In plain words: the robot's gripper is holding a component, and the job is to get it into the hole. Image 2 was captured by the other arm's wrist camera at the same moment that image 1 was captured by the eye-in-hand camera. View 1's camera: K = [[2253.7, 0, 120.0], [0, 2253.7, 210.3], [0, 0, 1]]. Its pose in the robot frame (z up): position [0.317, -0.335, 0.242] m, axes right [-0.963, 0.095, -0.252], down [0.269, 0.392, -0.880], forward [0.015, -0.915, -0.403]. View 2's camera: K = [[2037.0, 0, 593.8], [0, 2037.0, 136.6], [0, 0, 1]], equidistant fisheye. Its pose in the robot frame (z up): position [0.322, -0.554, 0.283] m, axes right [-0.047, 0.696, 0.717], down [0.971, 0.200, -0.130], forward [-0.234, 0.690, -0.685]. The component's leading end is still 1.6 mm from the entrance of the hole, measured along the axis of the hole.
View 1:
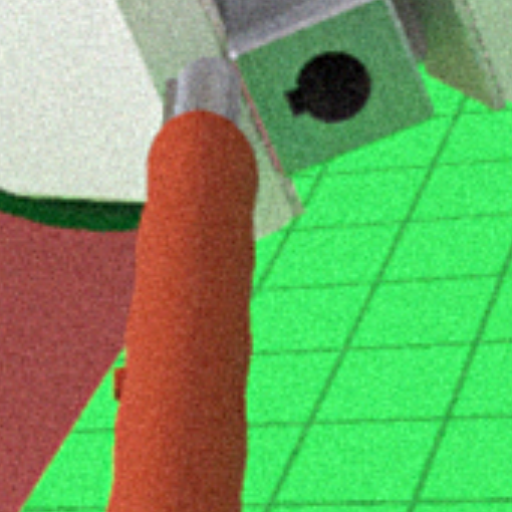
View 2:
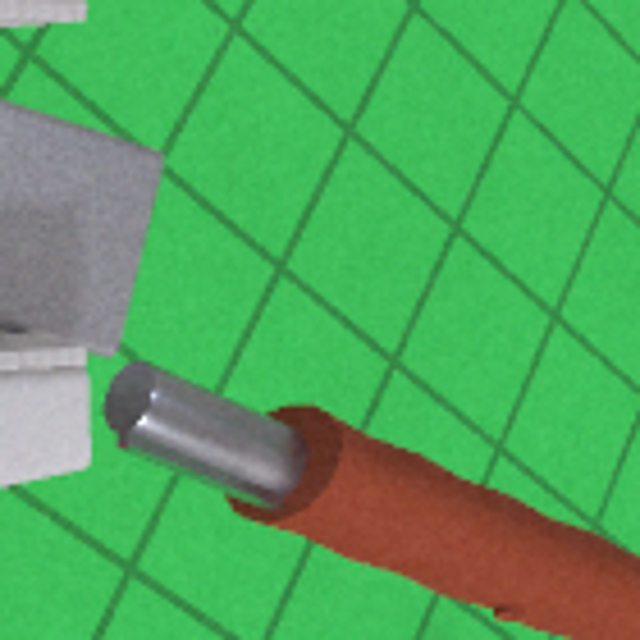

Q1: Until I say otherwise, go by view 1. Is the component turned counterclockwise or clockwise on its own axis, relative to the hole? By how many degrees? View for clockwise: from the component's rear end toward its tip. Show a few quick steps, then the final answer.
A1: Across its tip, its midline runs from (172, 85) to (247, 82)
Matched to the hole, that would run from (175, 95) to (244, 71)
So it's rolled about 19° clockwise
Final answer: clockwise, 19°
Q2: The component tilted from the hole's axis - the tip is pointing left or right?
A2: right
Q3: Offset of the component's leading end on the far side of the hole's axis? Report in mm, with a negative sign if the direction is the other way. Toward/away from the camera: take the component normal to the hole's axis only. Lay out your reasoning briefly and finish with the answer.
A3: View 1: tip at (209, 83), hole at (333, 87)
View 2: tip at (128, 396), hole at (101, 251)
Let g be the gap along the axis, d the offset away from view 1's camera, and s the offset to the right in view 1
s ≈ -8.9 mm
In view 1 it looks -2.7 mm out along the axis: 0.34 g + 0.94 d + 0.07 s = -2.7
In view 2 it looks 3.8 mm out along the axis: 0.89 g - 0.45 d - 0.12 s = 3.8
Solving: g = 1.7 mm, d = -2.8 mm
Final answer: -2.8
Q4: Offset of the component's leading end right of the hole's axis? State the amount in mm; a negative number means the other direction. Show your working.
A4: Tip at (209, 83), hole at (333, 87)
Gap along the axis ≈ 1.6 mm
Pushed straight in, it lands at (208, 76)
Its miss has a component of 119.9 px left
Scale that way ≈ 13.49 px/mm
Offset = 119.9 / 13.49 = 8.9 mm
Final answer: -8.9
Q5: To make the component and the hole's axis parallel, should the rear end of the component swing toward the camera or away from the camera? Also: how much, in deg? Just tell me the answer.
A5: toward, 9°
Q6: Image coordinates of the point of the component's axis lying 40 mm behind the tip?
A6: (183, 416)
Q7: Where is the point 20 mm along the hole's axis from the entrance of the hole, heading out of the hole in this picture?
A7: (361, 185)
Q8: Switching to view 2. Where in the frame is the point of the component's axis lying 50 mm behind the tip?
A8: (619, 603)
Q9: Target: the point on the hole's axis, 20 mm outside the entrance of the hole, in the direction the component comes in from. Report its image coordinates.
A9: (360, 324)
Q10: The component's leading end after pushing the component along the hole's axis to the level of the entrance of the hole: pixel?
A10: (105, 390)
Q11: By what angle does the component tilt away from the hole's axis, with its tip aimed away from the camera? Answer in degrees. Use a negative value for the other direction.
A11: -8
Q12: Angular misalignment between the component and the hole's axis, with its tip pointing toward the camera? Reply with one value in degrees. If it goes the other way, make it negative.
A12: 8
